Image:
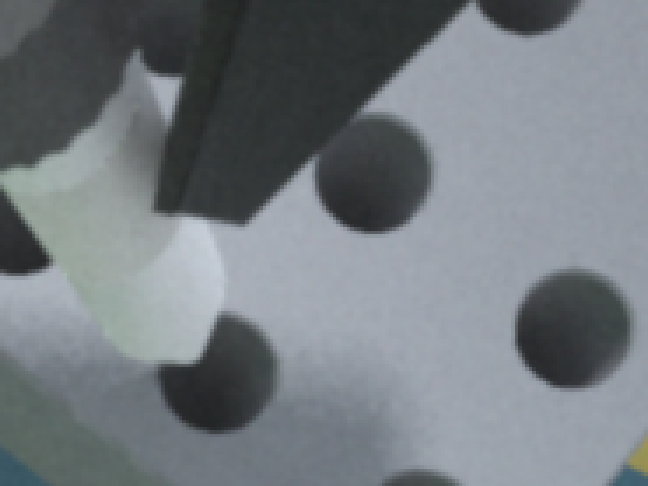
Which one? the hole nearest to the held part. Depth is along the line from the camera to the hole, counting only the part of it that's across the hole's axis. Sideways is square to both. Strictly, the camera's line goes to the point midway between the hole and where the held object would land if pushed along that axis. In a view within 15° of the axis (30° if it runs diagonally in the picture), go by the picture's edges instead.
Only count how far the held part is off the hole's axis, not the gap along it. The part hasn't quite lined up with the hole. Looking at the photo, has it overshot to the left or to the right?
It has overshot to the left.
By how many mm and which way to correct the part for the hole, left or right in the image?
4.7 mm right
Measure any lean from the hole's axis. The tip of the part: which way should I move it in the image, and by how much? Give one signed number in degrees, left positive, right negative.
24°
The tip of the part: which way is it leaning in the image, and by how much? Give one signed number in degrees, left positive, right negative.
-24°
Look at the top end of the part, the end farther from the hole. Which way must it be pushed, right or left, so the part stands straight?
Right
